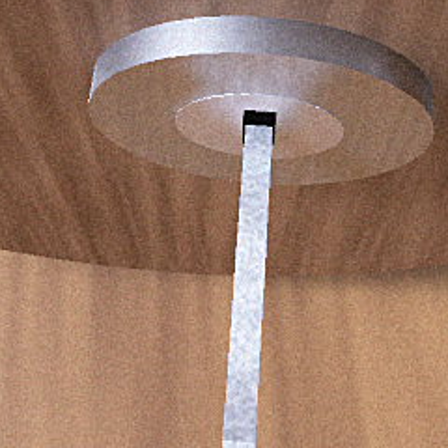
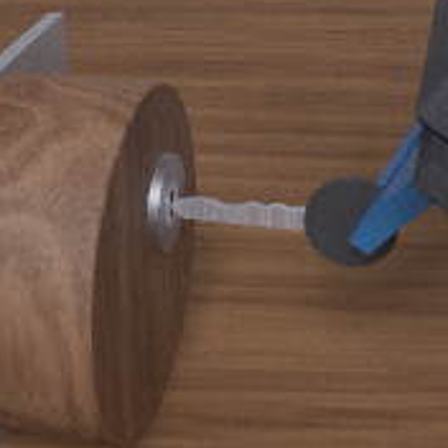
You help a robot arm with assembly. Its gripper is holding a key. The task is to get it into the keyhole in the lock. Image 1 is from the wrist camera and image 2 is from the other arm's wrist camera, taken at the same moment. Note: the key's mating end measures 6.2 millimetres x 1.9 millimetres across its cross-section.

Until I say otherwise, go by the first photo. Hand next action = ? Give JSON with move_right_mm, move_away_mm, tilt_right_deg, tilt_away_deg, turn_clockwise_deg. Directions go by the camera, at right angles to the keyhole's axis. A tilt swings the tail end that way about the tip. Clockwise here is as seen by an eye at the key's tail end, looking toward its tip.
{"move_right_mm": 0.0, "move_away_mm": -0.1, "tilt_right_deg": 0, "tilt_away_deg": 0, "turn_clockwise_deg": 0}
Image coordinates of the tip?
[258, 130]
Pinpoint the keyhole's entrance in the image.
[259, 127]
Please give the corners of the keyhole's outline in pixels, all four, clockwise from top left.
[243, 108], [277, 111], [273, 145], [242, 143]
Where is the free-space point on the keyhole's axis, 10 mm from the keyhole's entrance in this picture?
[249, 272]
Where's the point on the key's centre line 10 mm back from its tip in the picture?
[249, 275]
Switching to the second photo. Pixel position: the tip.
[172, 204]
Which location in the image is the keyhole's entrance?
[171, 203]
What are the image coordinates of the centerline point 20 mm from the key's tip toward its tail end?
[251, 212]
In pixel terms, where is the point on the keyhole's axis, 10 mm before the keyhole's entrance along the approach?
[211, 207]
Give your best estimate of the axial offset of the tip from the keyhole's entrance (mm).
0.2
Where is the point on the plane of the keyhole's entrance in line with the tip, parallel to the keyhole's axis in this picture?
[171, 204]
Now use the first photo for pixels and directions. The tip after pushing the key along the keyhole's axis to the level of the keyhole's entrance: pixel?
[258, 128]
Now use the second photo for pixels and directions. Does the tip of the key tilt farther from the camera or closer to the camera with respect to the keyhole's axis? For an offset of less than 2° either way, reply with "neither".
neither
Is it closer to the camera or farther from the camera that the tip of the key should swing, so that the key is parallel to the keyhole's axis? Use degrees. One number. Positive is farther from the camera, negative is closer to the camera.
0
